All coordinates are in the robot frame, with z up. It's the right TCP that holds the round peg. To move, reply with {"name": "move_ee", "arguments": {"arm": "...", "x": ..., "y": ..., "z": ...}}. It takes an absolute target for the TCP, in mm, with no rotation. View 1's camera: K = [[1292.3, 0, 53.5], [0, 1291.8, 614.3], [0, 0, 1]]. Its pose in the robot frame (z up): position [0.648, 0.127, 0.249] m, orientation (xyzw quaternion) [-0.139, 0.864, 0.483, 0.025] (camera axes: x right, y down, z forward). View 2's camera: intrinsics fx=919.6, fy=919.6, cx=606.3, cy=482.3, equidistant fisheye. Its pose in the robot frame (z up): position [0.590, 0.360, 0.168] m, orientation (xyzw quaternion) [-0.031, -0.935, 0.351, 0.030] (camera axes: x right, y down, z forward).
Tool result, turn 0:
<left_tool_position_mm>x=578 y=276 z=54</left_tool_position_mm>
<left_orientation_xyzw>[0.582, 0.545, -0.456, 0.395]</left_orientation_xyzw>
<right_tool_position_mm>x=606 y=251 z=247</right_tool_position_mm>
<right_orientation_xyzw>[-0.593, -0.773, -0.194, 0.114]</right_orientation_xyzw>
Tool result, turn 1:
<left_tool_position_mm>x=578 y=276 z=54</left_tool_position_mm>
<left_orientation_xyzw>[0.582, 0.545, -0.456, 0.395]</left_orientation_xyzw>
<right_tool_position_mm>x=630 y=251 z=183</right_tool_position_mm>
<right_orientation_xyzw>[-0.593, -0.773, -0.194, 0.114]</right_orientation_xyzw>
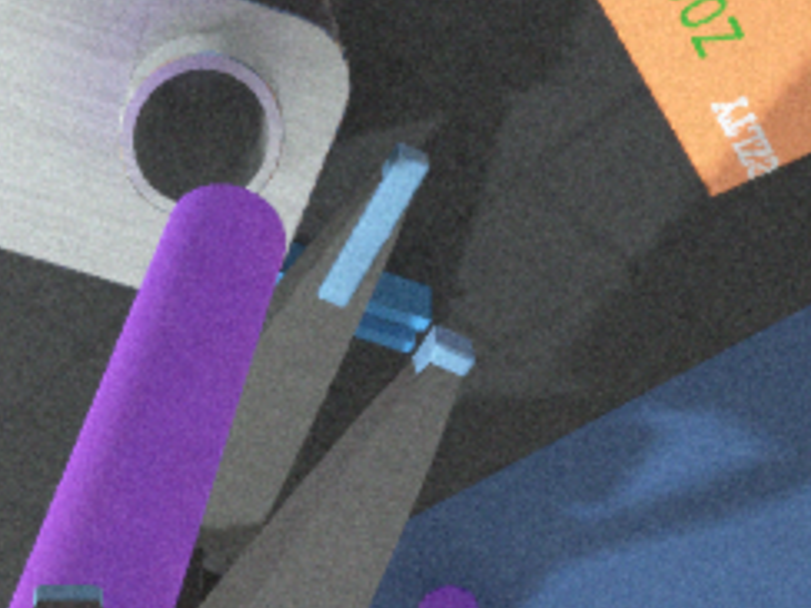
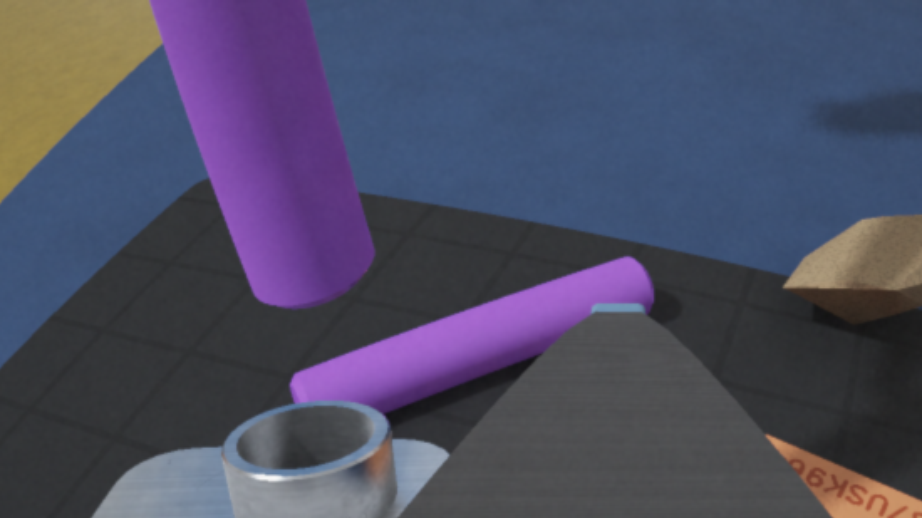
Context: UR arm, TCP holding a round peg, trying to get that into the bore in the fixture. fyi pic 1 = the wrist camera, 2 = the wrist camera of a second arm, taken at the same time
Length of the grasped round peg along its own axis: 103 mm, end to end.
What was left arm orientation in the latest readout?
[0.582, 0.545, -0.456, 0.395]
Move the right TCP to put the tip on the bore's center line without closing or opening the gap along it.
{"name": "move_ee", "arguments": {"arm": "right", "x": 636, "y": 248, "z": 182}}
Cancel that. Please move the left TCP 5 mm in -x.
{"name": "move_ee", "arguments": {"arm": "left", "x": 573, "y": 276, "z": 54}}
